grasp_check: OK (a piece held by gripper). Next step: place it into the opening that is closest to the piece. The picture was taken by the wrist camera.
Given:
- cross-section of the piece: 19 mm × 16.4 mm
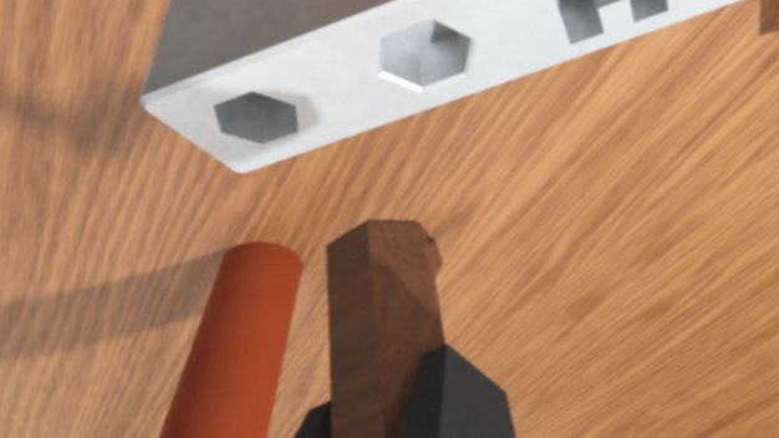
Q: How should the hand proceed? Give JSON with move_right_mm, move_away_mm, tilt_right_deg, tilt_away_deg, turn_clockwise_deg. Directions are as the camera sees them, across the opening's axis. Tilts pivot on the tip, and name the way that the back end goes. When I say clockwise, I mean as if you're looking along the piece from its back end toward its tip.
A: {"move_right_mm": 11.8, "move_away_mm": -5.6, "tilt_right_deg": -3, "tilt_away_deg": 1, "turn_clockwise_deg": 16}
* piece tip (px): (379, 240)
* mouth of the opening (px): (426, 58)
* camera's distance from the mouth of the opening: 12.5 cm
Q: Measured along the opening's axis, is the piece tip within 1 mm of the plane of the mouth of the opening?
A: no
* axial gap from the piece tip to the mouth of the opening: 39.7 mm
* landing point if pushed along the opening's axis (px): (374, 78)
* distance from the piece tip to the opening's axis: 13.0 mm
